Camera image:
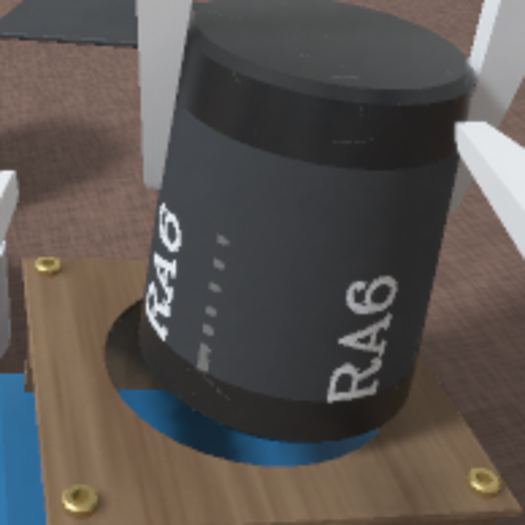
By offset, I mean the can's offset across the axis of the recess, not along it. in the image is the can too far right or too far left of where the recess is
too far right
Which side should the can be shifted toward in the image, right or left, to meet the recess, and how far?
Left, 4.9 mm
